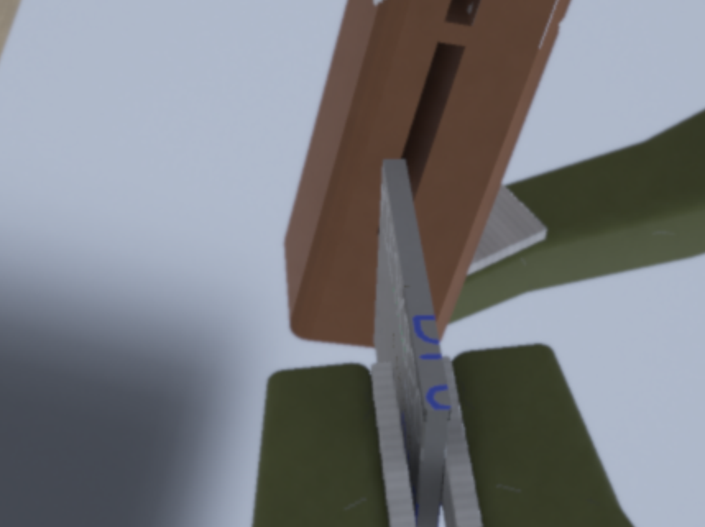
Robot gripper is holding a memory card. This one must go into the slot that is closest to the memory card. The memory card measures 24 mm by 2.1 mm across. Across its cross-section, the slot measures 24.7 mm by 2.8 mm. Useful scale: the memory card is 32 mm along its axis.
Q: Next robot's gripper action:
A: Turn the memory card 11.9 degrees clockwise, as seen from its rear end. Shift the memory card 0.49 cm right and 0.56 cm towards the camera. Then slide it straight in.
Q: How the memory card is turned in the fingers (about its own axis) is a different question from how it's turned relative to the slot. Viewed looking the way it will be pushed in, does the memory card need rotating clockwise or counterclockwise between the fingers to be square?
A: counterclockwise
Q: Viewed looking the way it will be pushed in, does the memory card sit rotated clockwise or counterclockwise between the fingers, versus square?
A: clockwise
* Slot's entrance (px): [418, 145]
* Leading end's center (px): [388, 253]
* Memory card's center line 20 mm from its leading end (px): [411, 400]
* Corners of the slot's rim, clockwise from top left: [437, 41], [465, 46], [401, 238], [376, 235]
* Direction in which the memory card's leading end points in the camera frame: [-0.07, -0.65, 0.75]
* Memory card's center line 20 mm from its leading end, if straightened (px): [411, 400]
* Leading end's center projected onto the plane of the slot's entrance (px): [379, 196]
